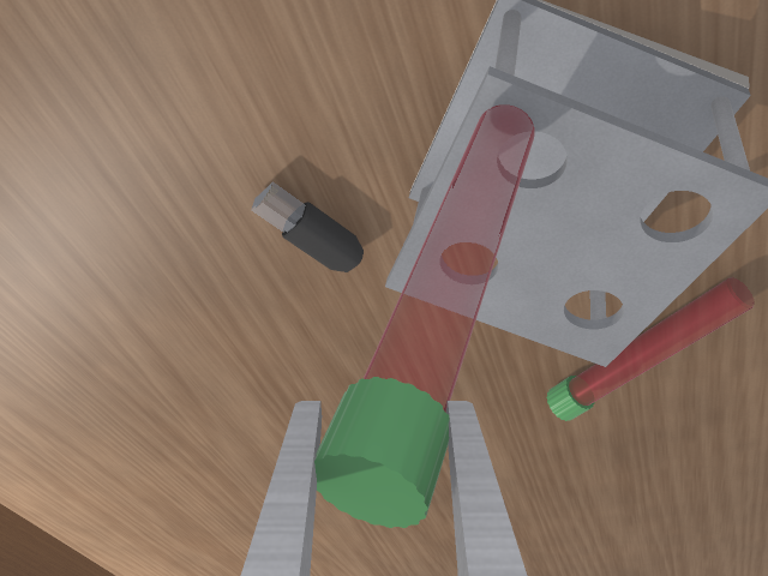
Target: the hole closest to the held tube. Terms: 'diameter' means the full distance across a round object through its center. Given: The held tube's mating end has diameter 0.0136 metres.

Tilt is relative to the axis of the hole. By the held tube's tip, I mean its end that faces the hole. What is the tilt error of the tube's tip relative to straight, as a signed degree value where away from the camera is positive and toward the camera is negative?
+3°

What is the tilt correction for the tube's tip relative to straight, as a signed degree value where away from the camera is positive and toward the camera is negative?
-3°

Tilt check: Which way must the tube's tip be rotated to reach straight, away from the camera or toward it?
The tip must be rotated 3° toward the camera.

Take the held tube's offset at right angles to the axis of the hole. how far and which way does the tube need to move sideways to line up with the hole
6.7 mm right

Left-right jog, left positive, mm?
-6.7 mm

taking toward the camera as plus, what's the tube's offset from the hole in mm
+10.2 mm

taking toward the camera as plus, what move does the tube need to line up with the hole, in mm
-10.2 mm

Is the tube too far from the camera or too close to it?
Too close to the camera, by 10.2 mm.

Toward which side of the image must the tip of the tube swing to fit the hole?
Left

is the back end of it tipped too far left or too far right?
left

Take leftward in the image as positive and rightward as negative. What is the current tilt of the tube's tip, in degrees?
-7°
